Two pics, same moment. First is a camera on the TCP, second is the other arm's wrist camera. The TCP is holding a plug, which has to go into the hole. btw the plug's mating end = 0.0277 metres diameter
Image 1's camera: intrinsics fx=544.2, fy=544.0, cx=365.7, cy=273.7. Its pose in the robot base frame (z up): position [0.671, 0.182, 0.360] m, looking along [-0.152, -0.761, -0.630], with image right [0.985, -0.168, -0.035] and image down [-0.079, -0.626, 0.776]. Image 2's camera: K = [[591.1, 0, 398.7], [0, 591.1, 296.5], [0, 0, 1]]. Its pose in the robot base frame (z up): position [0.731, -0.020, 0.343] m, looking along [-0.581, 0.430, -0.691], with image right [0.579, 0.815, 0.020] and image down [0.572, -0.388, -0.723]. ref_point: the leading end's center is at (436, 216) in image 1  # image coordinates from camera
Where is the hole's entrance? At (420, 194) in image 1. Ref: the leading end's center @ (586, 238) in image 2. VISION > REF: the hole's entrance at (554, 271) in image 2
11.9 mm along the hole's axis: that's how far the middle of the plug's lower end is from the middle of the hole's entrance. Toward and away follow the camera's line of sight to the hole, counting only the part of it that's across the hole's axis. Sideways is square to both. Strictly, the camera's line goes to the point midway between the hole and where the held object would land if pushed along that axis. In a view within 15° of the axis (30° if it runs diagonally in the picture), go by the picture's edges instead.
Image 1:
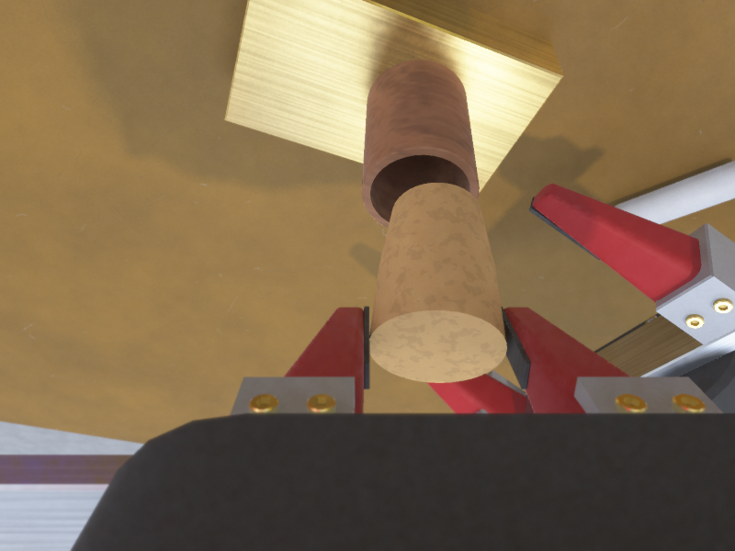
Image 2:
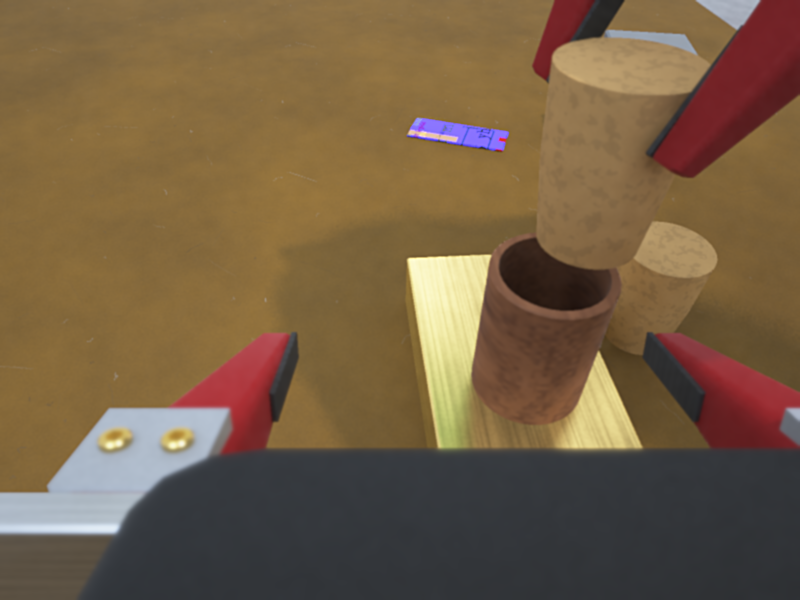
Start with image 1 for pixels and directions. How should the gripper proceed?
Swing the plug's tail end 2 degrees to the right, pivoting on its leading end. Shift the plug 4.0 mm to the left and 3.1 mm further from the camera. Then guide it straight in.
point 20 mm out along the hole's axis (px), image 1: (422, 248)
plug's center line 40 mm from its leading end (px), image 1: (436, 348)
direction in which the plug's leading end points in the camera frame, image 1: [0.08, -0.77, 0.63]
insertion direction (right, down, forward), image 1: [0.04, -0.78, 0.63]
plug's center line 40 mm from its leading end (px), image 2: (630, 65)
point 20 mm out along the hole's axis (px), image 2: (572, 204)
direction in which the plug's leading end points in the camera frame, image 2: [0.00, 0.75, 0.66]
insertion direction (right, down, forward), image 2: [-0.02, 0.72, 0.69]
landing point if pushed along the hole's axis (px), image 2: (574, 276)
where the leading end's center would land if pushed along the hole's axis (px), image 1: (434, 185)
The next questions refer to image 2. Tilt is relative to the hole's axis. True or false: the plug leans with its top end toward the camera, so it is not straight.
False
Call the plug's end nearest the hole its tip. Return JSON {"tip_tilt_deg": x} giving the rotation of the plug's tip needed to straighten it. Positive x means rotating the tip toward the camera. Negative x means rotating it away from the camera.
{"tip_tilt_deg": -2}
